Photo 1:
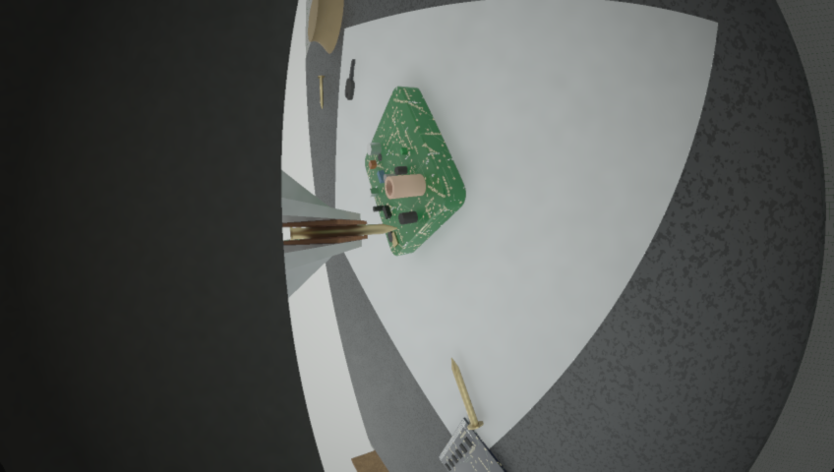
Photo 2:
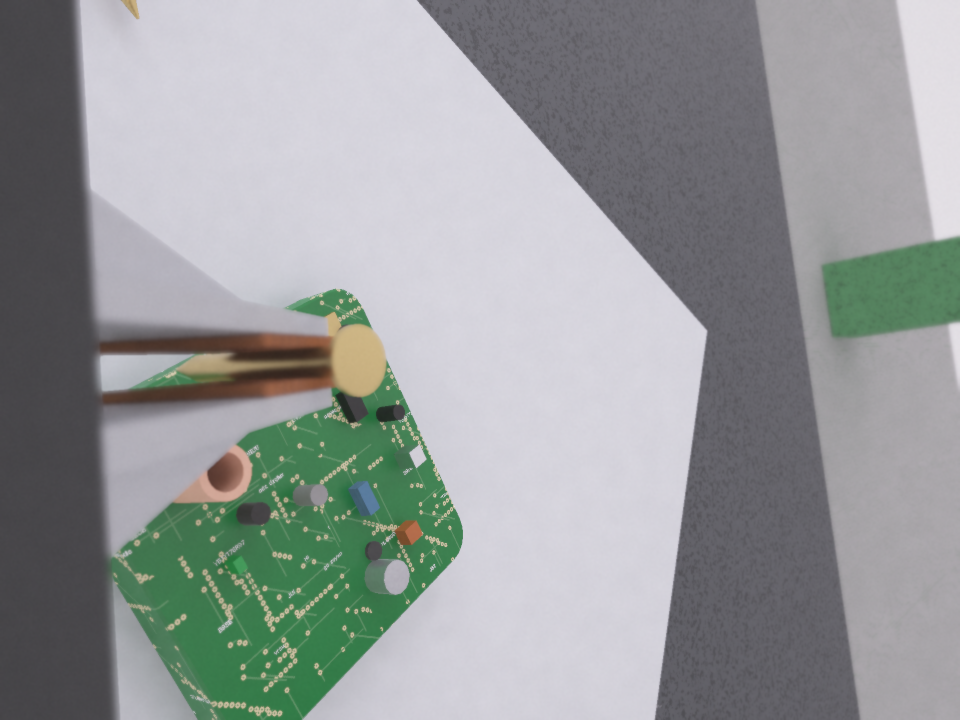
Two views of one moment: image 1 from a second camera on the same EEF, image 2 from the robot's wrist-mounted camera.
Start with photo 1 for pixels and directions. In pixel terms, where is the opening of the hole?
(389, 187)

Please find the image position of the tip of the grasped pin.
(396, 228)

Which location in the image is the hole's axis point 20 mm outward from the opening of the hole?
(348, 192)

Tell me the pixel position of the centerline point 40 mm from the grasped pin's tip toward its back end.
(305, 232)

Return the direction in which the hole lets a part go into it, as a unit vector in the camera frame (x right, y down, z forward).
[0.87, -0.15, 0.47]

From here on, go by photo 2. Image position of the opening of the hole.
(225, 472)

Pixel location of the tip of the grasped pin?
(178, 369)

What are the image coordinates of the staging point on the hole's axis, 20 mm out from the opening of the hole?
(288, 466)

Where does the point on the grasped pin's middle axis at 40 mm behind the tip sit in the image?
(329, 362)

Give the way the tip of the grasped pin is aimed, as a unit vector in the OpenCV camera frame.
[-0.78, 0.03, 0.62]

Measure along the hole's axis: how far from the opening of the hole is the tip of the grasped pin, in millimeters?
3 mm

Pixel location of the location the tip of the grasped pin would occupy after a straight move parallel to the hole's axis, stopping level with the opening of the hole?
(170, 371)

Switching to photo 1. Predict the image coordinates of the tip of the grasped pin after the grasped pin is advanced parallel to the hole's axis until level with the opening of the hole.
(402, 227)

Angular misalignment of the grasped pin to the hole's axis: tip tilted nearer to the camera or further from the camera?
nearer

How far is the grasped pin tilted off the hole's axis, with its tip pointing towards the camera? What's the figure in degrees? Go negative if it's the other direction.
3

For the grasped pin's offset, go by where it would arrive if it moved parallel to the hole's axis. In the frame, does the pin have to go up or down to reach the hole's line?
It has to go up in the frame.

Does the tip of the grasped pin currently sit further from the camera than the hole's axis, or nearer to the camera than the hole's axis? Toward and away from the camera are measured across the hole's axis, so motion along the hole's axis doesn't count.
nearer

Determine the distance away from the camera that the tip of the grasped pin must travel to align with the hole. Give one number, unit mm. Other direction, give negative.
9

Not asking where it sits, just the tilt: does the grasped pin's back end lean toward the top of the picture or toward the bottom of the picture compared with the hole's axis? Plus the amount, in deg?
up, 6 deg

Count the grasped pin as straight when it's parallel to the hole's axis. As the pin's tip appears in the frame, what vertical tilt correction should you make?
Tip tilted up
